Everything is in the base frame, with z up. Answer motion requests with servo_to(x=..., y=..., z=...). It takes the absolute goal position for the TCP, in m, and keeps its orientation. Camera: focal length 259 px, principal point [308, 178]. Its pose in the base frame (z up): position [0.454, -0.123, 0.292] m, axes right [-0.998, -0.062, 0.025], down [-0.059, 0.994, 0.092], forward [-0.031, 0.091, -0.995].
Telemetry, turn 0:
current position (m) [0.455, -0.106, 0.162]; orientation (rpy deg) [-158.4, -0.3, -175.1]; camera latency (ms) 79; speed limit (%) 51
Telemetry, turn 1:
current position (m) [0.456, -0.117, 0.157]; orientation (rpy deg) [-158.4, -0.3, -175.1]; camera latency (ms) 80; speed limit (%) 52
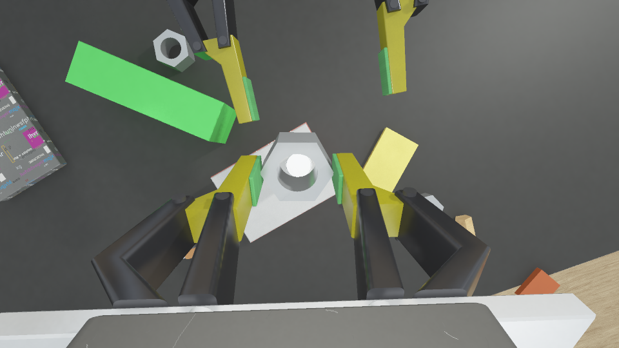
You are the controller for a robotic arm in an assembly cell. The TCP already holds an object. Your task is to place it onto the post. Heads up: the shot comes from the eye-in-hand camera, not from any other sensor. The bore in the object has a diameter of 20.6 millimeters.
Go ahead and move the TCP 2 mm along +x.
servo_to(x=0.458, y=-0.117, z=0.157)
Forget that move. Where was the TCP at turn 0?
[0.455, -0.106, 0.162]
